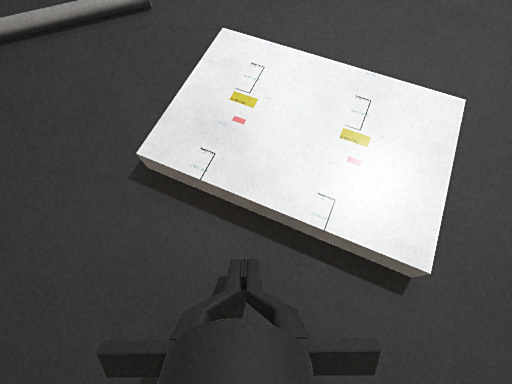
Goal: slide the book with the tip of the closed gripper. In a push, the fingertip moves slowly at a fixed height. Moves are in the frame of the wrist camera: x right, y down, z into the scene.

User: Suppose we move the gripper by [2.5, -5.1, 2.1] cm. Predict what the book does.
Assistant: It slides along with almost no turn.

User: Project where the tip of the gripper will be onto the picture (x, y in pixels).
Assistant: [283, 181]

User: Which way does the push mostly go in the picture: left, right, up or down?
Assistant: up

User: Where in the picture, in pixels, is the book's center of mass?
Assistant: [303, 134]

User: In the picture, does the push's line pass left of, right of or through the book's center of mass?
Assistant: Through it

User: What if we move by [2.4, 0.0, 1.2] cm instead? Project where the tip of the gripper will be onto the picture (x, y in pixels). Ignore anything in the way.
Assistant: [282, 260]

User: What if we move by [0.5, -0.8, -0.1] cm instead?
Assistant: [253, 251]

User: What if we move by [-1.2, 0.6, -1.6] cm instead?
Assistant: [220, 284]

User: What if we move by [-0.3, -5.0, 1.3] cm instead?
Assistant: [240, 182]
